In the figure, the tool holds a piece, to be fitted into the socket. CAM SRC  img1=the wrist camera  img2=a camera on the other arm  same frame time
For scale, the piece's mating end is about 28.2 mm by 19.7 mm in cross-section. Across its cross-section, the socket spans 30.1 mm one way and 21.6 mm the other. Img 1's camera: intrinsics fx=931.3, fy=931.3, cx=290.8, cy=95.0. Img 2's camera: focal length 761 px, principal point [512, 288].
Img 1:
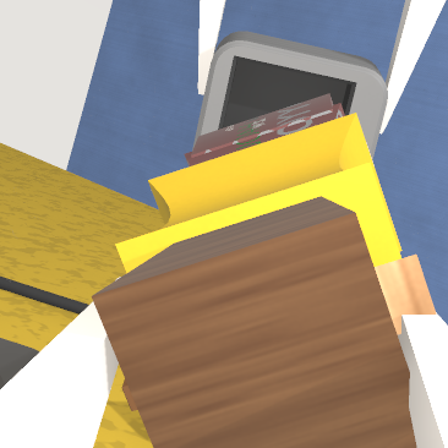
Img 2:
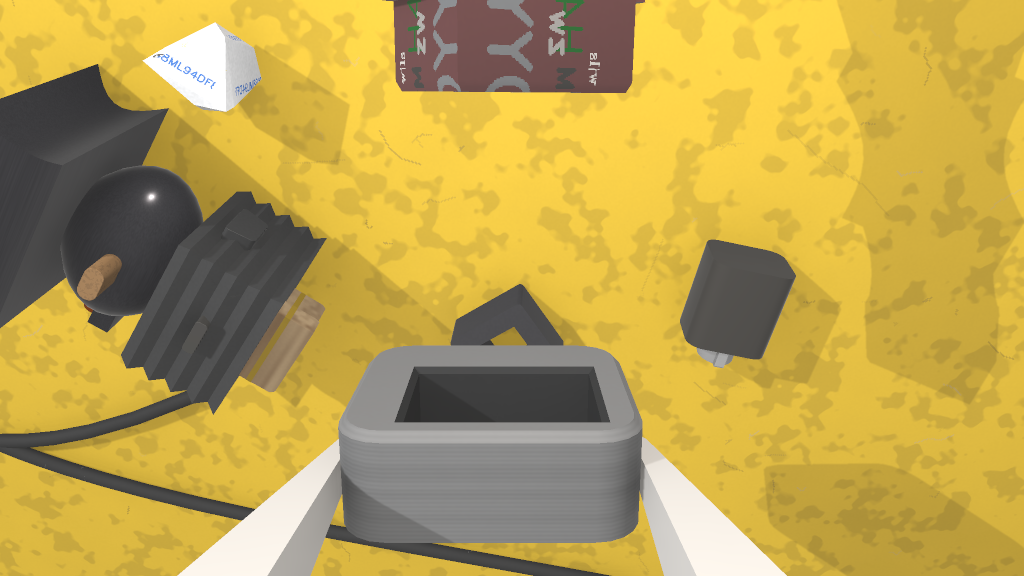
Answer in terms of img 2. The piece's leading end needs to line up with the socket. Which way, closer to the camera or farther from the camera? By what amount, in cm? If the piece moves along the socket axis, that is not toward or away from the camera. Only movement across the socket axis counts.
Farther, 0.17 cm
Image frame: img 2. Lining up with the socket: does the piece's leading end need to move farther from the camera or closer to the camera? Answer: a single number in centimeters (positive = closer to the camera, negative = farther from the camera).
-0.17
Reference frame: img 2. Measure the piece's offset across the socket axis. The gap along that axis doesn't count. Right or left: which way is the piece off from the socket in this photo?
It's off to the right.
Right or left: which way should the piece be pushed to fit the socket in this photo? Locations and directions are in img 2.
It should be pushed to the left.
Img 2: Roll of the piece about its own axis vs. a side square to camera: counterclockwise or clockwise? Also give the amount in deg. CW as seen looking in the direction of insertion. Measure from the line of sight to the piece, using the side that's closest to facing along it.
Counterclockwise, 31°
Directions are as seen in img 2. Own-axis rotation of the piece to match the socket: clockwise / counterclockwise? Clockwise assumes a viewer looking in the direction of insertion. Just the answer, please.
Clockwise
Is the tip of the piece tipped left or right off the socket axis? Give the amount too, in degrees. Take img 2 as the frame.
0°
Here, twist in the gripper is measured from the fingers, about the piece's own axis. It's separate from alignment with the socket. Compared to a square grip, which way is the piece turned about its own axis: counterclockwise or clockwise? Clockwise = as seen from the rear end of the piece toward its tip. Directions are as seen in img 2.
Counterclockwise
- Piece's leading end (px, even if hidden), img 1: [279, 157]
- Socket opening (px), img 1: [285, 113]
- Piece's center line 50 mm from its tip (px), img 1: [274, 247]
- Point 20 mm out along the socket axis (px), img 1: [285, 132]
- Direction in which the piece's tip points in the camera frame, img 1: [0.00, -0.21, 0.98]
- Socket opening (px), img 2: [503, 392]
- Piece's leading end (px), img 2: [512, 92]
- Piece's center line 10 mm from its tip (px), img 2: [513, 19]
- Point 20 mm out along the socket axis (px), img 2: [502, 273]
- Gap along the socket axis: 4.75 cm
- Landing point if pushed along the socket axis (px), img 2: [512, 396]
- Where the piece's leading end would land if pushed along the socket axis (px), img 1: [281, 105]
